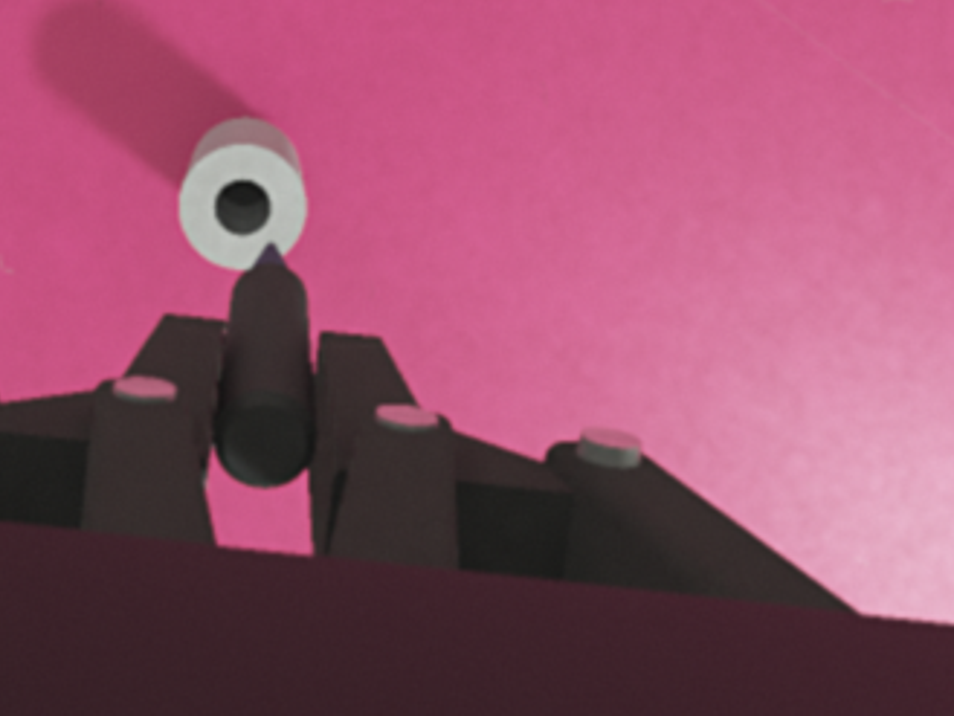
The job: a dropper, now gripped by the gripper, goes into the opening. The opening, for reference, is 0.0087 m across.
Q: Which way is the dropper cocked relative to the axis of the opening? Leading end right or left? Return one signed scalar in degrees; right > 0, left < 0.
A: 1

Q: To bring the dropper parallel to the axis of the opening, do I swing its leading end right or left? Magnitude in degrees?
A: Left, 1 deg

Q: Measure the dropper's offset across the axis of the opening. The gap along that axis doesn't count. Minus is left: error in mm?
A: 4.1 mm

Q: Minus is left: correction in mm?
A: -4.1 mm
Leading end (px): (271, 247)
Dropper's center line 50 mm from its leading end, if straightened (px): (274, 348)

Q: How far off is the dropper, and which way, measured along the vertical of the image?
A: 1.8 mm toward the bottom

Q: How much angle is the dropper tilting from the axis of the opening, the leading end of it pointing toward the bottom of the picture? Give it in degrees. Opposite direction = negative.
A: -2

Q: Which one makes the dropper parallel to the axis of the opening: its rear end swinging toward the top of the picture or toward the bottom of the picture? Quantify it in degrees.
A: Up, 2 deg

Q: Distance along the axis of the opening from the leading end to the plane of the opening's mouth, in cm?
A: Hard to tell when looking along the axis: probably 0.30 to 2.60 cm. A look from the side would help.
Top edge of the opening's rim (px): (242, 178)
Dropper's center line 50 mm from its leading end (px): (267, 363)
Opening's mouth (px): (242, 207)
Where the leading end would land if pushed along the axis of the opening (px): (270, 219)
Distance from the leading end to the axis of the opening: 0.45 cm
